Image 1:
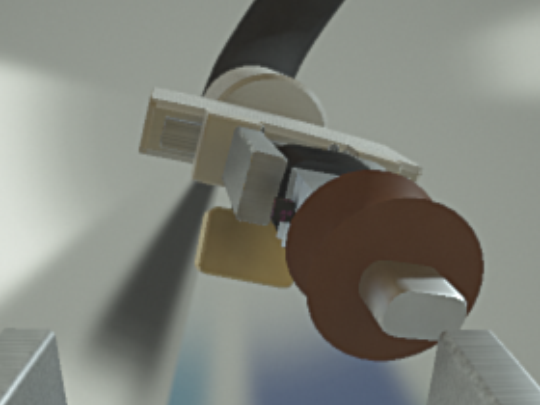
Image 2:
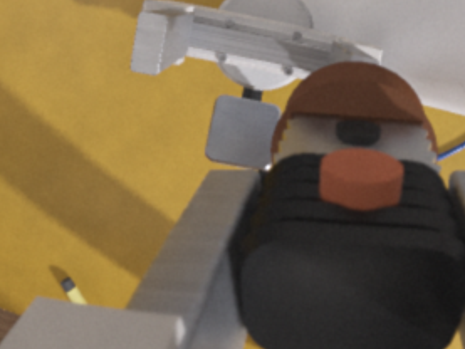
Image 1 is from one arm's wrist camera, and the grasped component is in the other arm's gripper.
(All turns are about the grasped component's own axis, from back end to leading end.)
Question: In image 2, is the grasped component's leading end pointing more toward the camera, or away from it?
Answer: away
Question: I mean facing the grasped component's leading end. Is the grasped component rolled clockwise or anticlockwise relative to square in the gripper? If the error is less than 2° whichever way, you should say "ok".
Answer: anticlockwise
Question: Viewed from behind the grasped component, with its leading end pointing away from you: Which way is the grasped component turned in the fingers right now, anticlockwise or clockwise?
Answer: clockwise
